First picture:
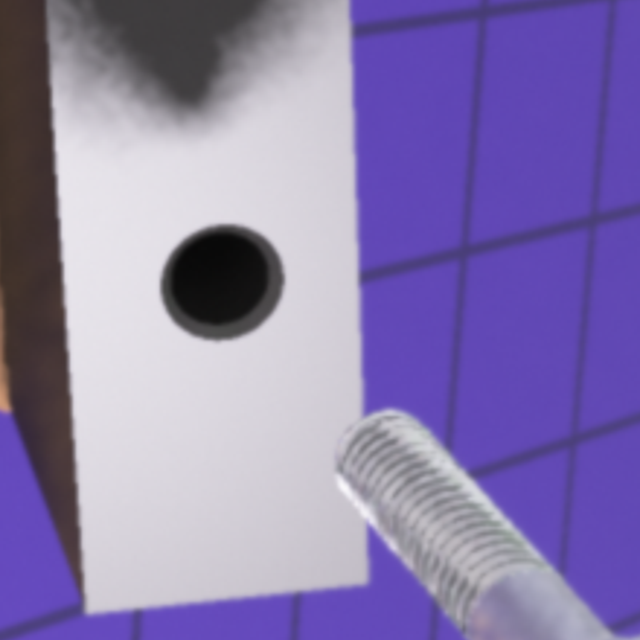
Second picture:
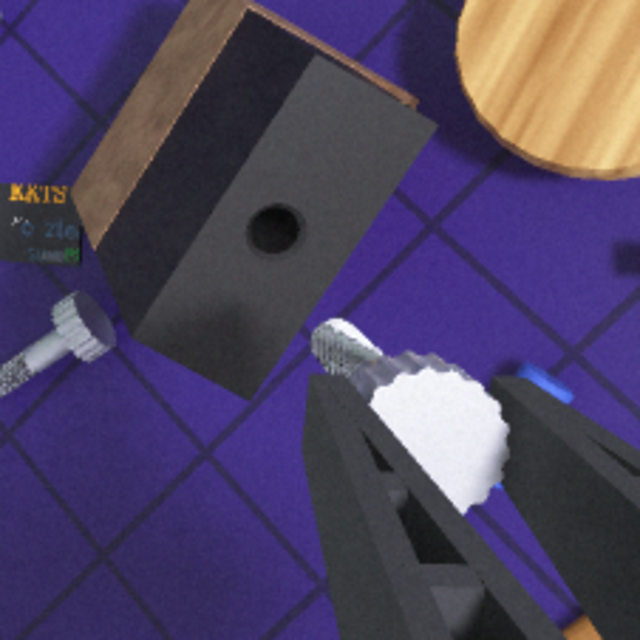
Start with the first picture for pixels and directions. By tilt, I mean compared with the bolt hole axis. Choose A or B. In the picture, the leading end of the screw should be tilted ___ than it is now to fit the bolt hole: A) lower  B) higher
A
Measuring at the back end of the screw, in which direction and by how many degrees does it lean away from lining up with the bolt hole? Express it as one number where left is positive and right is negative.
-9°
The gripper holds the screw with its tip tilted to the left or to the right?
The tip is tilted to the left.
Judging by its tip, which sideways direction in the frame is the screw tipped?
Left
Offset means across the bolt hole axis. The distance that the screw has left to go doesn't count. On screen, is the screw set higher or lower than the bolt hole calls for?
higher
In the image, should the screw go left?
Yes
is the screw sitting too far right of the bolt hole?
yes
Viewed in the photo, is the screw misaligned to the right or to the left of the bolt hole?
Right
